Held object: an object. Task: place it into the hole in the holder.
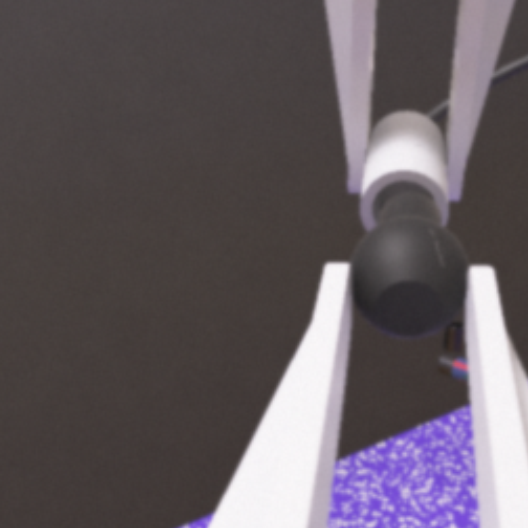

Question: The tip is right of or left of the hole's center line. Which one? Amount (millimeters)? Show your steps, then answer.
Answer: Tip at (411, 219), hole at (404, 210)
Gap along the axis ≈ 4.1 mm
Pushed straight in, it lands at (411, 211)
Its miss has a component of 6.8 px right
Scale that way ≈ 4.09 px/mm
Offset = 6.8 / 4.09 = 1.7 mm
So: right, 1.7 mm
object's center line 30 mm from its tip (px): (409, 283)
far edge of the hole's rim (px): (403, 239)
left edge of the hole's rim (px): (371, 209)
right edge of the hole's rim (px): (437, 211)
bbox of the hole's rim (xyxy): [372, 180, 436, 239]
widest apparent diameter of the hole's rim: 65 px
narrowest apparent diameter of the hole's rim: 58 px
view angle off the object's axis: 27 deg
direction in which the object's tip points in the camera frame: [-0.04, -0.53, 0.85]
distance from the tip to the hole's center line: 1.7 mm
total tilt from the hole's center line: 0 deg
